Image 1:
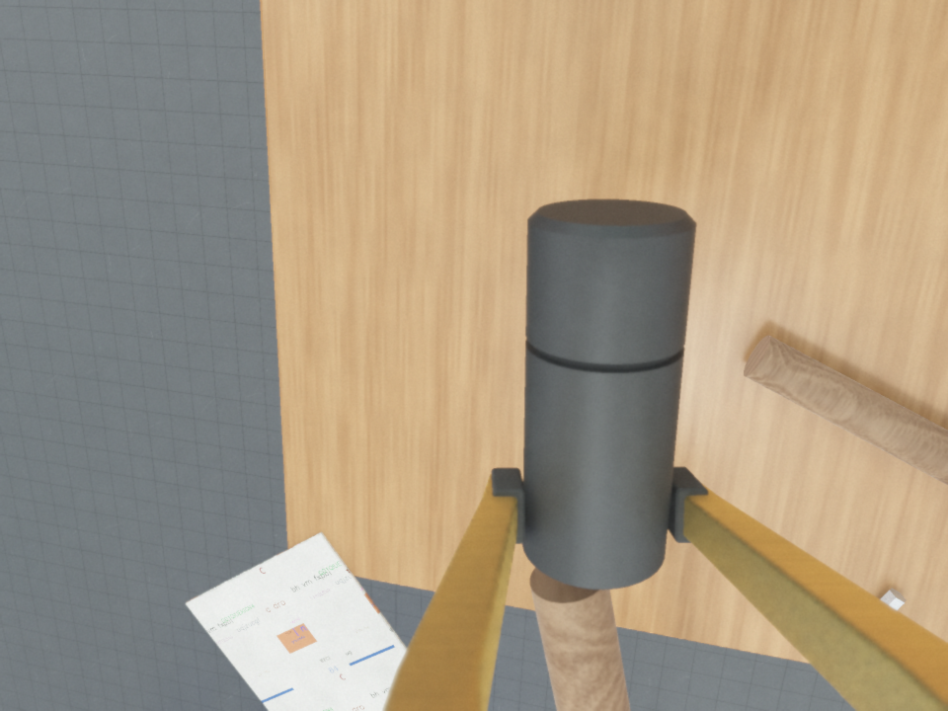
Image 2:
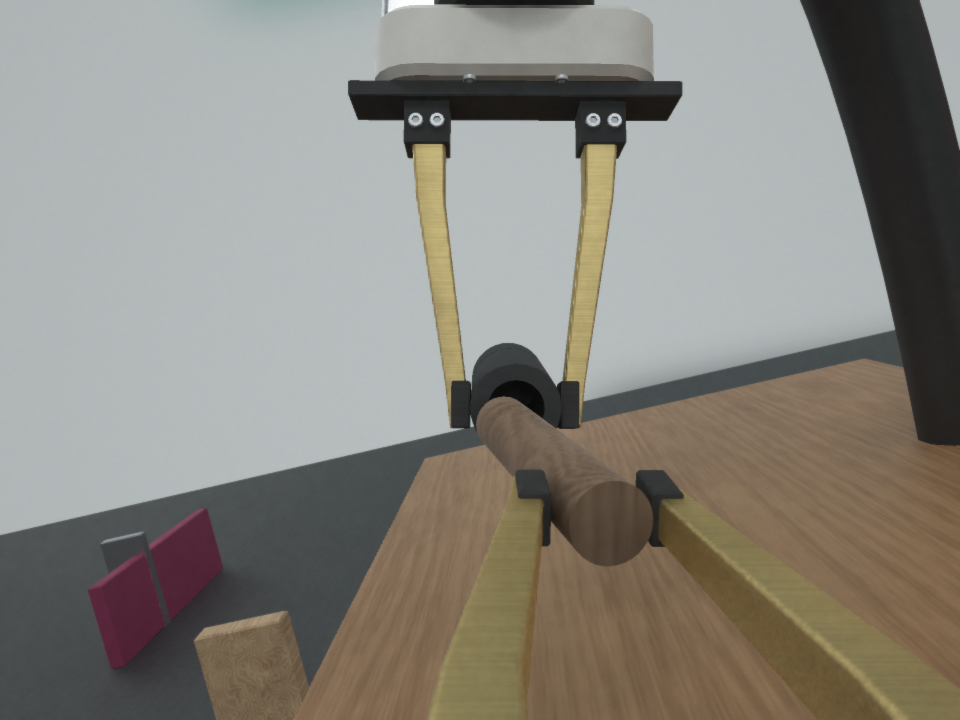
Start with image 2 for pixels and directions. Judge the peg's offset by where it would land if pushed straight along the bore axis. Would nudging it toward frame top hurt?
No

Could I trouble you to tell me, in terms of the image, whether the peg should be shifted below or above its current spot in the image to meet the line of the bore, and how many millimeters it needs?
Above, 3.2 mm

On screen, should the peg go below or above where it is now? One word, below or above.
above

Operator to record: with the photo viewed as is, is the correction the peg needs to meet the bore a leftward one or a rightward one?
Rightward

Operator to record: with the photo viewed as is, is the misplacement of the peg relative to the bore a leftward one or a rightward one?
Leftward

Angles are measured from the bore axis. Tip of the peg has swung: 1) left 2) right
1

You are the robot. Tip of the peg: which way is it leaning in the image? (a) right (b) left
b

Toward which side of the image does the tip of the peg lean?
Left
